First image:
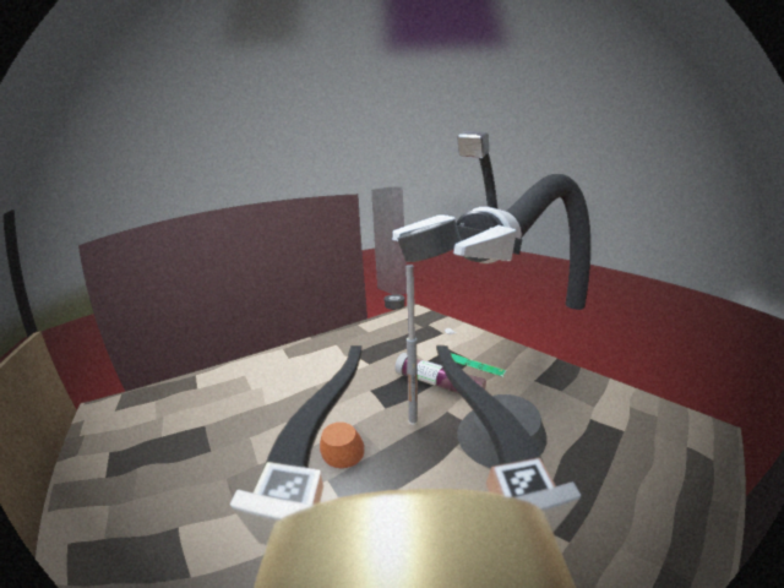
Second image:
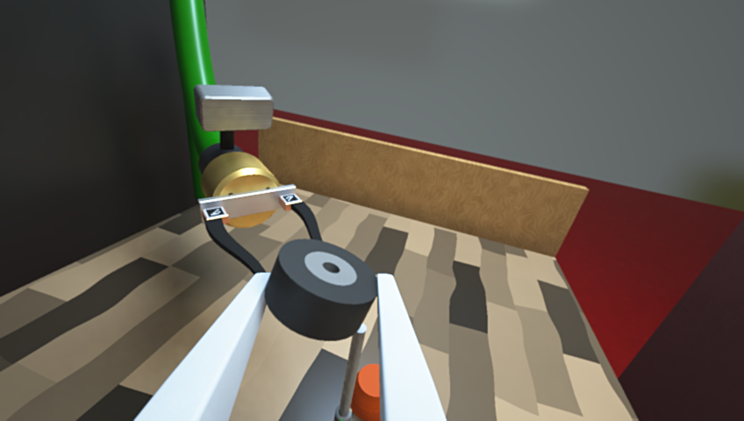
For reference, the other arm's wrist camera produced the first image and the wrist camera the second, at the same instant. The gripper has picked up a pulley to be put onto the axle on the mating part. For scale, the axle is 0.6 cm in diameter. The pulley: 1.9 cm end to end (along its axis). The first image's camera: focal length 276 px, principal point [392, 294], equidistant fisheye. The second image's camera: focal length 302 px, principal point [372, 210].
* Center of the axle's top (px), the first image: [409, 265]
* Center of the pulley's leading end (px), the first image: [433, 252]
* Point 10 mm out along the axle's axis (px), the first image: [409, 253]
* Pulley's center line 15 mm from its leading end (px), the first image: [427, 233]
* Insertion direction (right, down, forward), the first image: [0.05, 0.95, 0.32]
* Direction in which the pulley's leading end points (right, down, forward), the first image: [0.34, 0.91, 0.25]
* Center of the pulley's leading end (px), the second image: [315, 302]
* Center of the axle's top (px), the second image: [360, 327]
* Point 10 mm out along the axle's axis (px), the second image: [363, 312]
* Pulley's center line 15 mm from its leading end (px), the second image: [327, 275]
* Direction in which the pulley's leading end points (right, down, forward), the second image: [-0.41, 0.87, 0.27]
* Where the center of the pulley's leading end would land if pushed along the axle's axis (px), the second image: [313, 323]
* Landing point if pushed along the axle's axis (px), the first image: [433, 268]
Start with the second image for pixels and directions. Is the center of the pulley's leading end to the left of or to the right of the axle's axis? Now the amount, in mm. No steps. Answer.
Left, 21.9 mm
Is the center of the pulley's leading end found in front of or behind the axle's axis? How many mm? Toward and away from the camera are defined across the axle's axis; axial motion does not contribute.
In front, 1.0 mm
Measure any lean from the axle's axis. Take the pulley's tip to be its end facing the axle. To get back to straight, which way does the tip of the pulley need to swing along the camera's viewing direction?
Away from the camera
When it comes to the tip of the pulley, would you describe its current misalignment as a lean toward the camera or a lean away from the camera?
Toward
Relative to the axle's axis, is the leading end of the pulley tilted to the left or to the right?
Left
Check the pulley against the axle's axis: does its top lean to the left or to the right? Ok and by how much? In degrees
Right, 15°
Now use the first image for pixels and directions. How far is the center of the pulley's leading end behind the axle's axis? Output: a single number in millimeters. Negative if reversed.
-10.9
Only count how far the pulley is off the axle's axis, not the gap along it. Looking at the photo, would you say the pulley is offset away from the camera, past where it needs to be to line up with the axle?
No
